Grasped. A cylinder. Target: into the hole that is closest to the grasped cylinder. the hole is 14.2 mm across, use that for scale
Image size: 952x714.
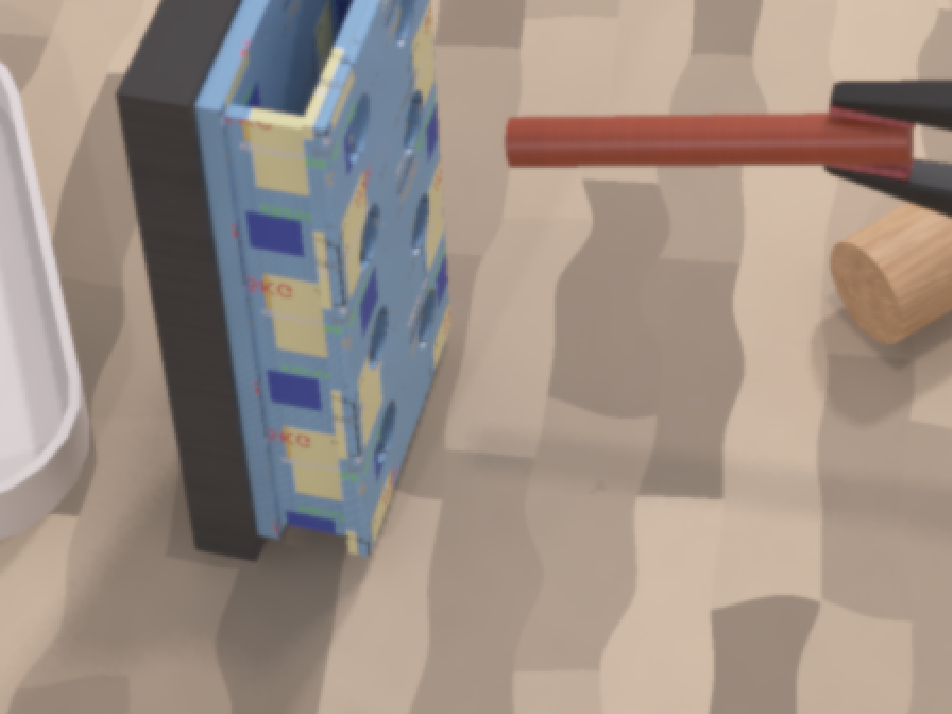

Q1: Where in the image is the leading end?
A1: x=511, y=142

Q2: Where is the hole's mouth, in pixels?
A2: x=413, y=122

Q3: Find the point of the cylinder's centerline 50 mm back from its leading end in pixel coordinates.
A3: x=743, y=139

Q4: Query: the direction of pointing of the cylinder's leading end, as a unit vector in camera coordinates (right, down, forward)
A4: [-0.98, 0.01, 0.21]

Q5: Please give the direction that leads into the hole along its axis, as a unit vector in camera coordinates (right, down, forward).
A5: [-0.98, -0.17, 0.14]

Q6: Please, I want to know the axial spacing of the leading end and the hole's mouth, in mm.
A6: 21.0 mm

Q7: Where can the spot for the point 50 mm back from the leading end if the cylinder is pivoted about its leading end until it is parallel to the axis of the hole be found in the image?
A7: x=742, y=182

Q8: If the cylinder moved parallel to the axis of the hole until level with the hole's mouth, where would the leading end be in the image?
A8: x=416, y=125

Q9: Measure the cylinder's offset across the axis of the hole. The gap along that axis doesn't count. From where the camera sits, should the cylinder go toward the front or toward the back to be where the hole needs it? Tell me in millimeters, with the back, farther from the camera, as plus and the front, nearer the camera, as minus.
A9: -3.2 mm

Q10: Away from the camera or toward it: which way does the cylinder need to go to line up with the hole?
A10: toward

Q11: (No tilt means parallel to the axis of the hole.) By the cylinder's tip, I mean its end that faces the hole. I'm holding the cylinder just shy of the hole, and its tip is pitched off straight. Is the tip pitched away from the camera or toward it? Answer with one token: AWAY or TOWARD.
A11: AWAY

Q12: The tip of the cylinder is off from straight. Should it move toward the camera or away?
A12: toward

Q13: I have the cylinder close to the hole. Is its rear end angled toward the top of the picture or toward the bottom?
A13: Top

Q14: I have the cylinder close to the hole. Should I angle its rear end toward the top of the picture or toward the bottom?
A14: Bottom
